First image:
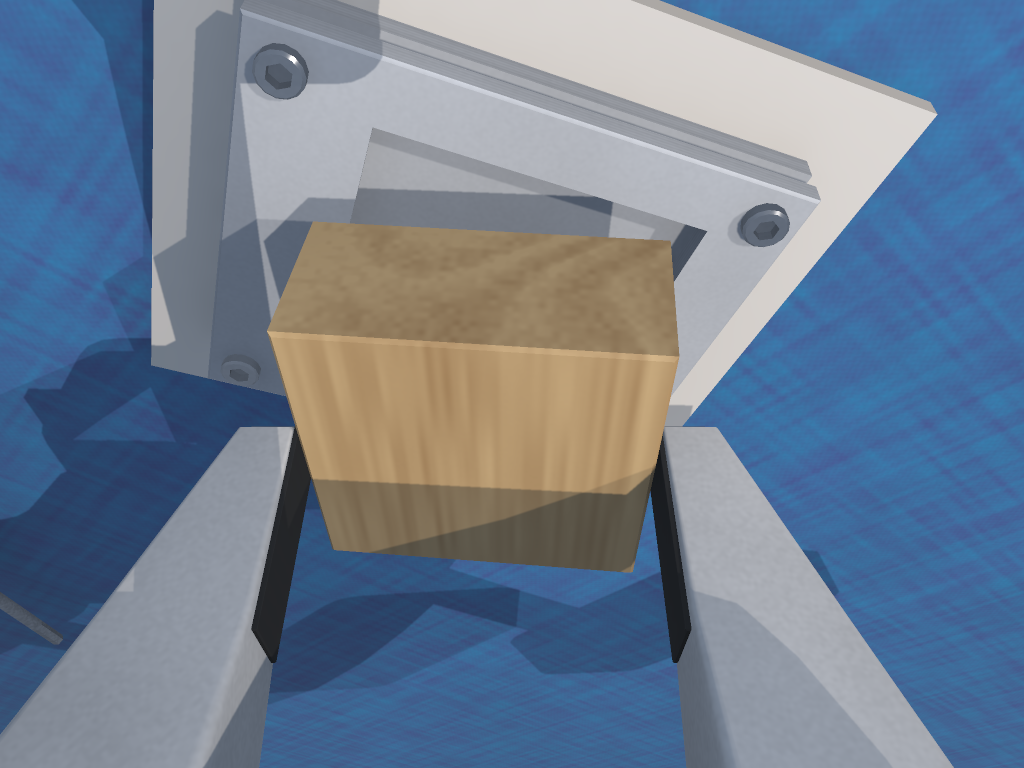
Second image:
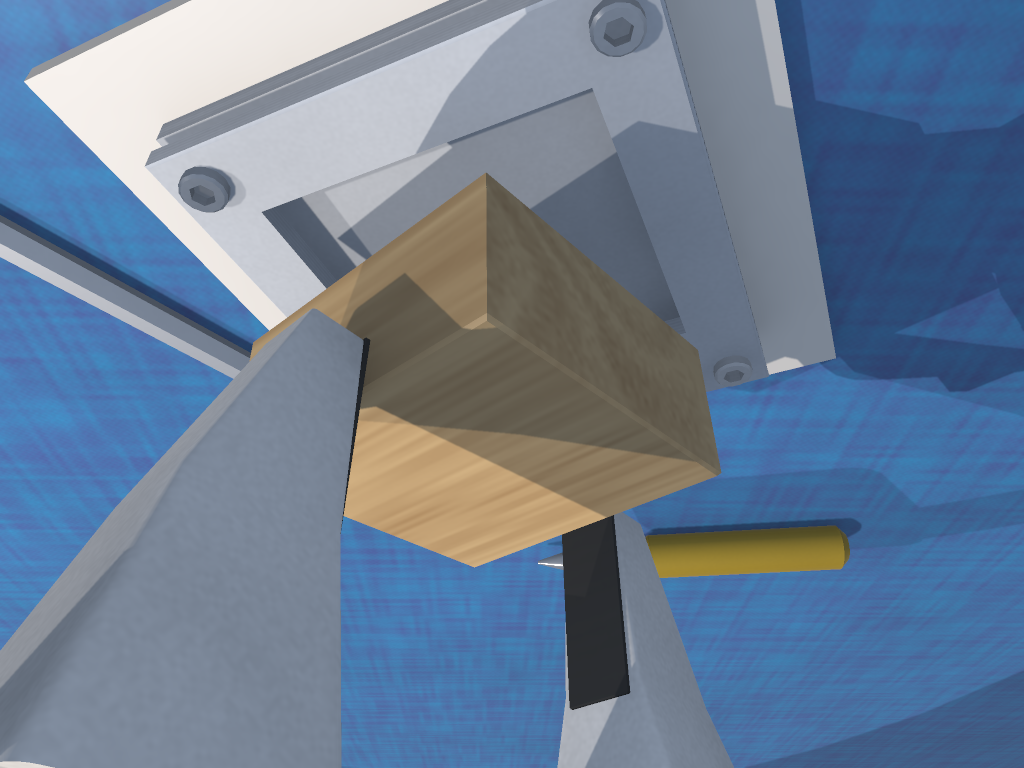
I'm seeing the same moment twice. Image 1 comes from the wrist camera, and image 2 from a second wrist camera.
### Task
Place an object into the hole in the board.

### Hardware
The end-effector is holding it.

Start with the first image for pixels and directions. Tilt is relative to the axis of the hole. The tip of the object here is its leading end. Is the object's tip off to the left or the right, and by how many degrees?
The right, 3°
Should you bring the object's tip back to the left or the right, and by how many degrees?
The left, 3°
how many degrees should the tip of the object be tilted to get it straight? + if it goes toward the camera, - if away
+2°
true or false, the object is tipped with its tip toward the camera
false
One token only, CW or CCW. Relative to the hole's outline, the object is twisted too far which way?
CCW
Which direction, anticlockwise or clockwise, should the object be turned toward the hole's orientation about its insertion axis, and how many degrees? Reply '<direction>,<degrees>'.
clockwise,19
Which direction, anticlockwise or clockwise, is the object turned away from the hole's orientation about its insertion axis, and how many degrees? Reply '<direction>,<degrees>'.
anticlockwise,19
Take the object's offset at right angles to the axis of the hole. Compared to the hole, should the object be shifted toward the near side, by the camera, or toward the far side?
Toward the far side, 2 mm.
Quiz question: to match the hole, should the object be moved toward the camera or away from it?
Away from it
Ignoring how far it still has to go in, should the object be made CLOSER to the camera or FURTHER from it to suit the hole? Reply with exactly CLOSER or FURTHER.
FURTHER
